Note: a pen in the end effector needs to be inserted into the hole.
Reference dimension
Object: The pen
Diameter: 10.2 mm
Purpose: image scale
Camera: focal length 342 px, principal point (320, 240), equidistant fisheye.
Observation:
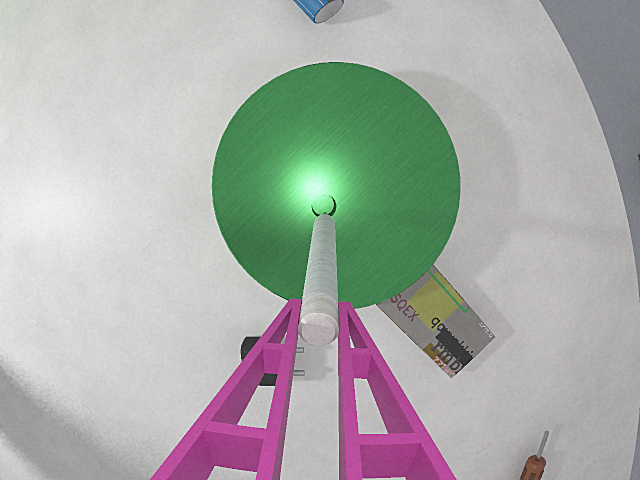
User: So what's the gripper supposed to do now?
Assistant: Tilt the pen's tail end 2° right and 11° toward the top of the picture, pivoting on its leading end. Shift the pen 3.0 mm toward the top of the picture. Then guide it straight in.
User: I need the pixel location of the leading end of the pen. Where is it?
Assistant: (325, 212)
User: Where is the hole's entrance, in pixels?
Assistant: (324, 206)
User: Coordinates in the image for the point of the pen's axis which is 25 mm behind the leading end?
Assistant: (324, 226)
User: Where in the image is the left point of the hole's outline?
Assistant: (311, 206)
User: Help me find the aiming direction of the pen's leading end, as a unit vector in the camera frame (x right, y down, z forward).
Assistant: [0.03, -0.34, 0.94]
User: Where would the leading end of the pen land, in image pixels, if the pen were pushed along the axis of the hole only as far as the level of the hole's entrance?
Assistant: (324, 211)
